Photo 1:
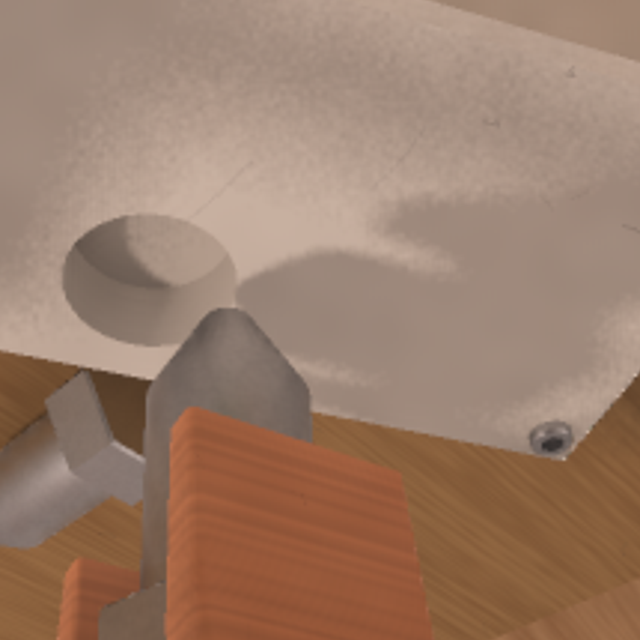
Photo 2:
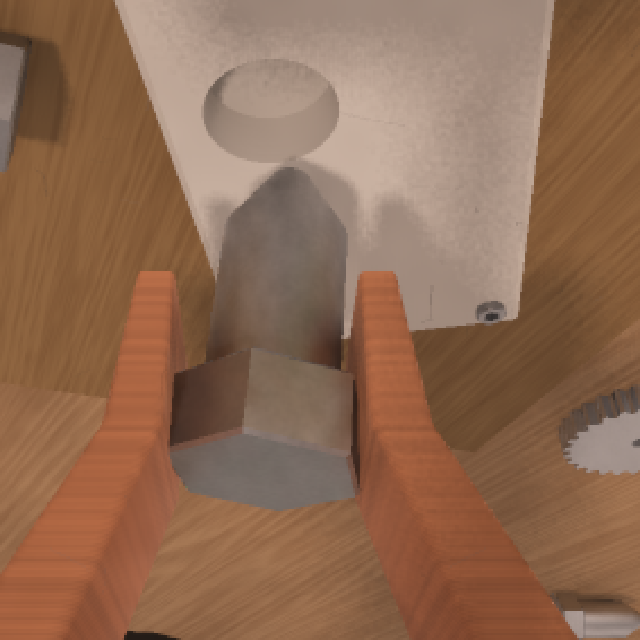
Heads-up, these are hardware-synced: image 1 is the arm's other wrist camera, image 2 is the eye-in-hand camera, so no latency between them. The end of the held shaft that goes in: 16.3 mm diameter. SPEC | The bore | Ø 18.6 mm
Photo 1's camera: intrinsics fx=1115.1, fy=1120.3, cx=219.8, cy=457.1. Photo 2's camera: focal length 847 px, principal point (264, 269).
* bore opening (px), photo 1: (150, 284)
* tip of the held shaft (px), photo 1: (227, 324)
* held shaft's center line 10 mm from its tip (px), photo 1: (228, 404)
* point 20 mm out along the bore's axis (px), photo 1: (143, 428)
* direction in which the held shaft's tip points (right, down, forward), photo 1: [-0.01, -0.85, 0.53]
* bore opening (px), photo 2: (270, 114)
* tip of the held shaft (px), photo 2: (290, 180)
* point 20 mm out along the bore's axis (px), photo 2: (275, 226)
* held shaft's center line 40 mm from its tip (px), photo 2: (265, 451)
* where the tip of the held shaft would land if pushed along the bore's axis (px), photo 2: (289, 155)
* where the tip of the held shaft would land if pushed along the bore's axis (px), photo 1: (226, 291)
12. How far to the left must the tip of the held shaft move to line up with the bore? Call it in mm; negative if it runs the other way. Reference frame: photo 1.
8.1
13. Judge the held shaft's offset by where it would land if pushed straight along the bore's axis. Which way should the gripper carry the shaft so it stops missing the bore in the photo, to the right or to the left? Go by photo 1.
It should carry it to the left.
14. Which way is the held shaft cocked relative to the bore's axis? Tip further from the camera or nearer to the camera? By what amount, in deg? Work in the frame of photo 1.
nearer, 7 degrees
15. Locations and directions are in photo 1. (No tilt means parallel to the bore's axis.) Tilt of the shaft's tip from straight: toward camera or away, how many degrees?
Toward, 7°
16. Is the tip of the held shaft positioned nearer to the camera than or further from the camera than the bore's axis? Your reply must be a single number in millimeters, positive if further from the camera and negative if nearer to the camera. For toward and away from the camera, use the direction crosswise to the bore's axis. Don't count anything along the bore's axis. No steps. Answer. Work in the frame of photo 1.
0.8
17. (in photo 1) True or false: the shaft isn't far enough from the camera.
False
